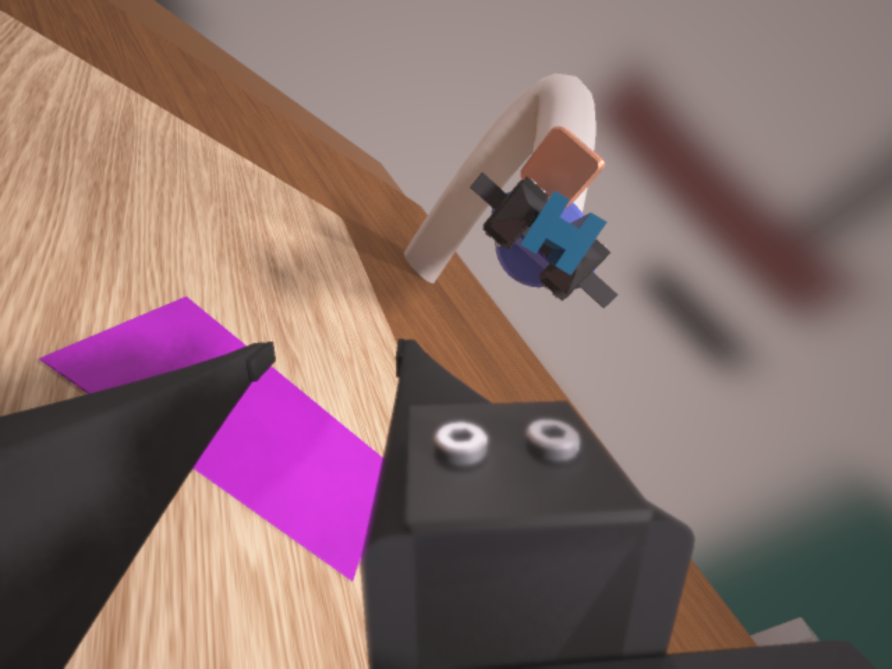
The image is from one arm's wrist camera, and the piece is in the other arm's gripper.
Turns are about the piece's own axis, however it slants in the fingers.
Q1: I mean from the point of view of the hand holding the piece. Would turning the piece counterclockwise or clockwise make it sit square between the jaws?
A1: Counterclockwise
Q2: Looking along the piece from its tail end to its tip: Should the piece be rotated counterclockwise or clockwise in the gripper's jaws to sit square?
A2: Counterclockwise
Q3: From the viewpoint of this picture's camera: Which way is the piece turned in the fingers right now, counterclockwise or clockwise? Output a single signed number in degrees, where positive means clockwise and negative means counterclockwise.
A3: -10
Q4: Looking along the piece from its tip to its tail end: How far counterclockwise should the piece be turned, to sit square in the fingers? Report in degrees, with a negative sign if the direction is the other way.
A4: -10
